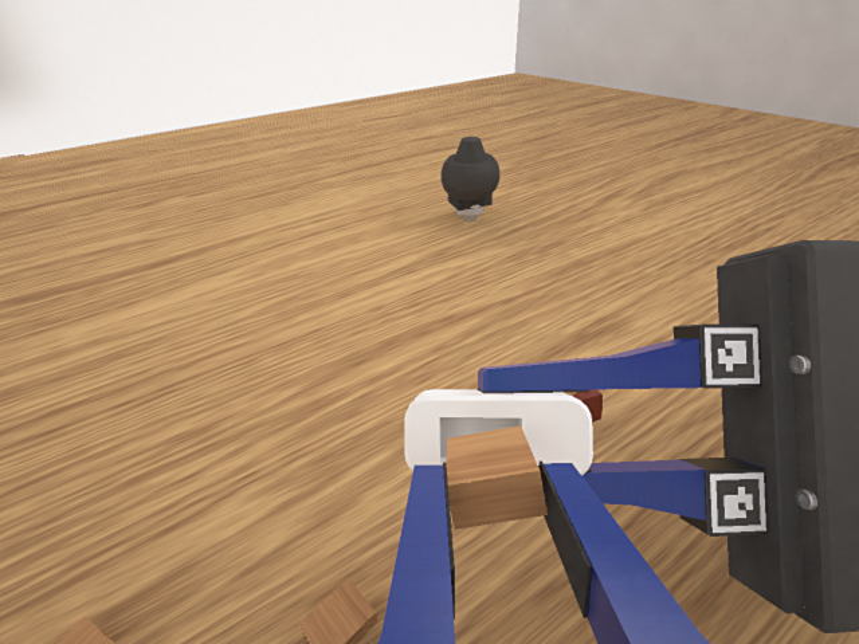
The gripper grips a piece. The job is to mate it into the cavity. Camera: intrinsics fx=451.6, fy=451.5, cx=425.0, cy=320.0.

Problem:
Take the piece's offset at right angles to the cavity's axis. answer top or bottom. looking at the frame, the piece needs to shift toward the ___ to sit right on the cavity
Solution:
top
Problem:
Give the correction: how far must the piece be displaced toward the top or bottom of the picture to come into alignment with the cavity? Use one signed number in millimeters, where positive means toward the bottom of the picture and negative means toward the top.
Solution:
-1.1 mm
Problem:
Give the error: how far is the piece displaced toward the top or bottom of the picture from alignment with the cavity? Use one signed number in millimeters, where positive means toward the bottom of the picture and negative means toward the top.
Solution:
+1.1 mm
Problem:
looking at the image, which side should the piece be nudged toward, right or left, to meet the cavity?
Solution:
left
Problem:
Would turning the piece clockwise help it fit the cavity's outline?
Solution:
Yes.
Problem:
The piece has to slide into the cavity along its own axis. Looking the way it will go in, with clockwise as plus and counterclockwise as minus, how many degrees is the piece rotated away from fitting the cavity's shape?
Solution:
-11°
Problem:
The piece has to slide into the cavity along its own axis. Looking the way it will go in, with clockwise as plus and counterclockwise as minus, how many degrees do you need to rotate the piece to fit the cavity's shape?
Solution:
+11°
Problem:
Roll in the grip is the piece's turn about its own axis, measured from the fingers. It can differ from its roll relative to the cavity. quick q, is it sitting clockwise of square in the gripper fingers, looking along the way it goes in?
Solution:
no
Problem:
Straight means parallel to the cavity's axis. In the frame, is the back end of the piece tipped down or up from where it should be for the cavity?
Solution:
down
